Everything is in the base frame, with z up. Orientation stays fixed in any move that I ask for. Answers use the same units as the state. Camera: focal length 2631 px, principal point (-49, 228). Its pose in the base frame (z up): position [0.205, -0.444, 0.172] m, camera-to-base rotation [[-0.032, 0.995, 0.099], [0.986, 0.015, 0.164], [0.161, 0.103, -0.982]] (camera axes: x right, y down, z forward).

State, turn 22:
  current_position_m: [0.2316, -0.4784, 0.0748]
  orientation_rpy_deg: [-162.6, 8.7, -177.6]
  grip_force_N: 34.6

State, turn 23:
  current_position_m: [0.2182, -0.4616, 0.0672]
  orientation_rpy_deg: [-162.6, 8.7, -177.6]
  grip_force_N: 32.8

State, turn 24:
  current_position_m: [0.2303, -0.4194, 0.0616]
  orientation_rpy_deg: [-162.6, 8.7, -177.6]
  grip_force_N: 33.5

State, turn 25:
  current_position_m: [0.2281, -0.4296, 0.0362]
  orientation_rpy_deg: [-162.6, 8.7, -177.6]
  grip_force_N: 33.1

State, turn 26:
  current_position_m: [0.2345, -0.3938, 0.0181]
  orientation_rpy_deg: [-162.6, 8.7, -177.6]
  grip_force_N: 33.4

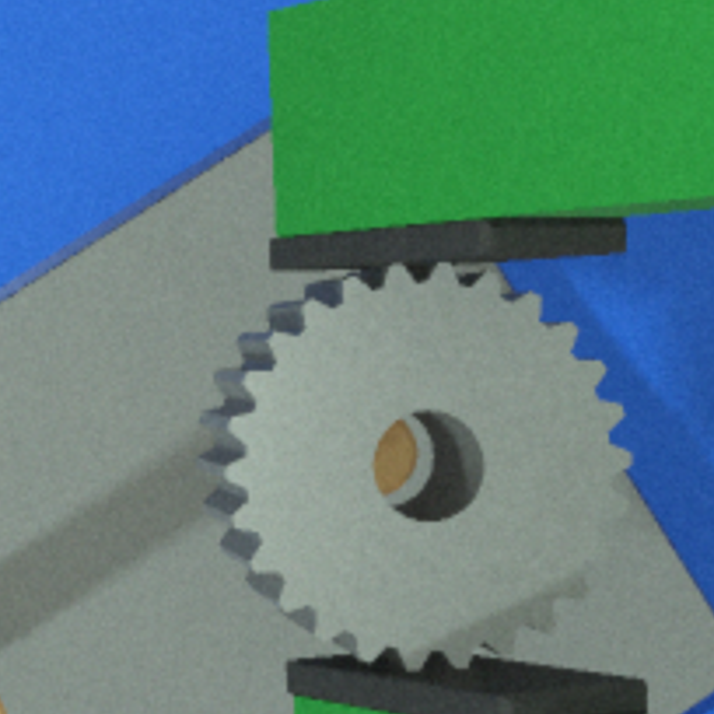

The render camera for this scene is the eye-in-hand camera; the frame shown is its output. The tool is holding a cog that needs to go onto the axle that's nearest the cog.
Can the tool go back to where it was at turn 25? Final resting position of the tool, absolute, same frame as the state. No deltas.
[0.2281, -0.4296, 0.0362]

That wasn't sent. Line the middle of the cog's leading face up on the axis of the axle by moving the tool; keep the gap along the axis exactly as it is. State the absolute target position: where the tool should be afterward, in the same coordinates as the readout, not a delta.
[0.2345, -0.3937, 0.0181]

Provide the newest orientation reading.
[-162.6, 8.7, -177.6]
